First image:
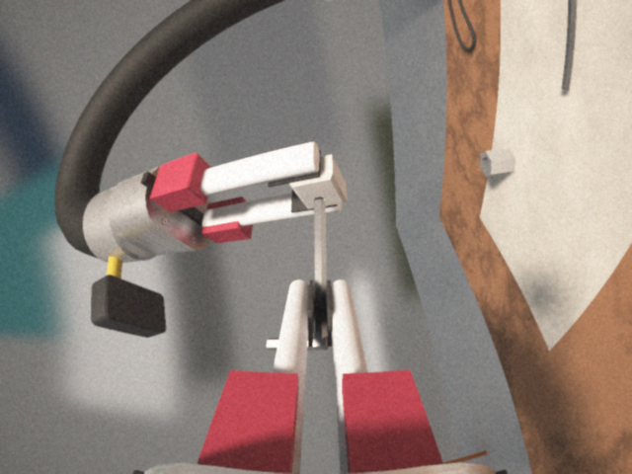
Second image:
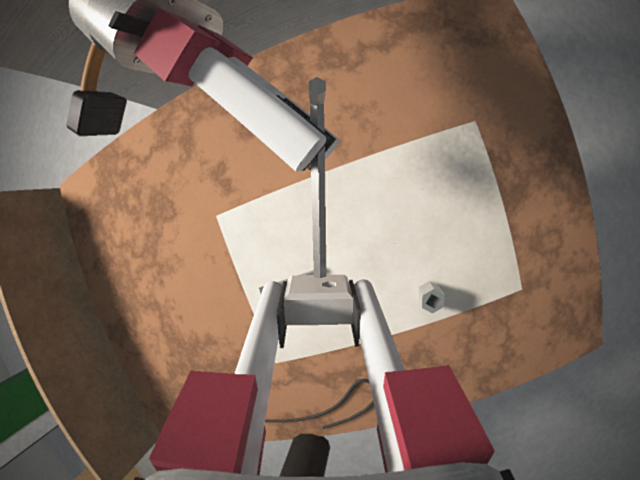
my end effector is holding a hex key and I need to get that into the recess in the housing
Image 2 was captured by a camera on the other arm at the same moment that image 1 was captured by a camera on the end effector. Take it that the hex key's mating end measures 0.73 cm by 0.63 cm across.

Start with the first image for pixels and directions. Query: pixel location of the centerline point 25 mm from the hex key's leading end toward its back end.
[319, 239]

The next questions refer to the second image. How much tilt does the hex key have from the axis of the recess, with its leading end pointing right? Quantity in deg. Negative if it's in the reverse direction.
0

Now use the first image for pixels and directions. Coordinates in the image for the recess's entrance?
[319, 199]

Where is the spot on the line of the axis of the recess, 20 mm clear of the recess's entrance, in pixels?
[319, 228]

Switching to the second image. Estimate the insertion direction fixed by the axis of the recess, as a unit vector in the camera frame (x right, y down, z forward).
[0.02, 0.96, 0.27]

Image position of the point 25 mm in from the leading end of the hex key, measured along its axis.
[319, 226]

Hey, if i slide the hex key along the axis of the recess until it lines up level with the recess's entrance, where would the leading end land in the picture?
[320, 283]

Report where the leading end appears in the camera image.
[320, 275]

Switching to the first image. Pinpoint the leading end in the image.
[319, 201]

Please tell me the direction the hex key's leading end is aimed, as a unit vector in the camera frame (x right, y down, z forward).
[0.00, -0.91, 0.42]

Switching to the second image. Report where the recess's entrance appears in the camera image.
[328, 284]

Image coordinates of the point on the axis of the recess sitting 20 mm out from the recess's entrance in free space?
[328, 245]

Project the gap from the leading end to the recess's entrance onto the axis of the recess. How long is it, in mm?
4.1 mm

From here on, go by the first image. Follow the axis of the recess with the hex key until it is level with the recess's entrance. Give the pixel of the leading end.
[319, 196]

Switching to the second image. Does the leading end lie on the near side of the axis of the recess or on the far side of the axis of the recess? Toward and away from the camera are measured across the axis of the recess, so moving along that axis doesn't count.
far side

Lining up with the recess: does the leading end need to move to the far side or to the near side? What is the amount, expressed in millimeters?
1.4 mm to the near side
